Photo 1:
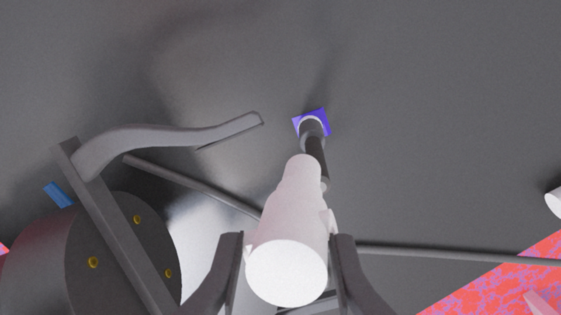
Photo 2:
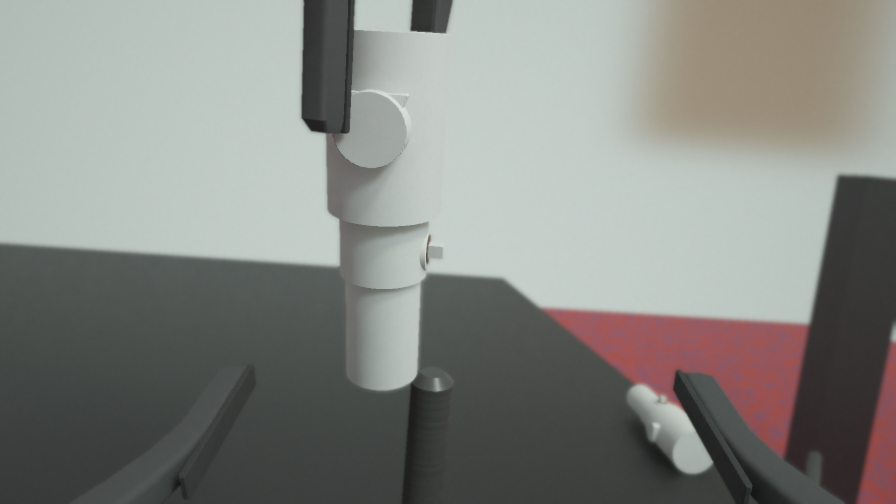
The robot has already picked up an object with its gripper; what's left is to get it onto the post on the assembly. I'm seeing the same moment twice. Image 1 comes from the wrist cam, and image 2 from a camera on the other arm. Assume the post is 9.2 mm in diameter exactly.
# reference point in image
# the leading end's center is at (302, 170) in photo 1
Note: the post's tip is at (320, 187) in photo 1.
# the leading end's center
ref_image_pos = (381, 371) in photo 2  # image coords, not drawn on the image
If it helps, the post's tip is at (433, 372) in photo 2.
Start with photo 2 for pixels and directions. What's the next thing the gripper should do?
Tilt the object's back end 2° right and 5° farther from the camera, pivoting on its leading end. Shift the object 10.7 mm right and 2.9 mm farther from the camera. Then guide it straight on.
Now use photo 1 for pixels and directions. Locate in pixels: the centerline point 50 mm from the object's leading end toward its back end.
(291, 238)
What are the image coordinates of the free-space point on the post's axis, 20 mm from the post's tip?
(324, 210)
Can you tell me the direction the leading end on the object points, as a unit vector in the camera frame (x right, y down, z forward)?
[0.13, -0.37, 0.92]
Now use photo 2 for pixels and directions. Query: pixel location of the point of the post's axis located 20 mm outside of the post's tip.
(441, 283)
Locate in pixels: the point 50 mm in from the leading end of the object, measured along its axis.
(385, 128)
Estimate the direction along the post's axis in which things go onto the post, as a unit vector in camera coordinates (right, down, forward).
[-0.09, 0.96, 0.26]
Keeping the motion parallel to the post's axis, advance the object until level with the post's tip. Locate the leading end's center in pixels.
(381, 375)
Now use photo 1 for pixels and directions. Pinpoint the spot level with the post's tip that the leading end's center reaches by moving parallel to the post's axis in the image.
(302, 169)
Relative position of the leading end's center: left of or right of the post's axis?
left
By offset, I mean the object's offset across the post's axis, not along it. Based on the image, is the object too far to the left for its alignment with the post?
Yes
